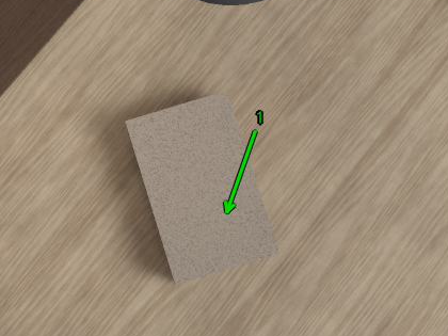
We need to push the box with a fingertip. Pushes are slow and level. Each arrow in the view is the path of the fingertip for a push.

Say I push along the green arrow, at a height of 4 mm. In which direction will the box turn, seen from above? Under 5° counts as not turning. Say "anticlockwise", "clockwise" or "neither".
clockwise
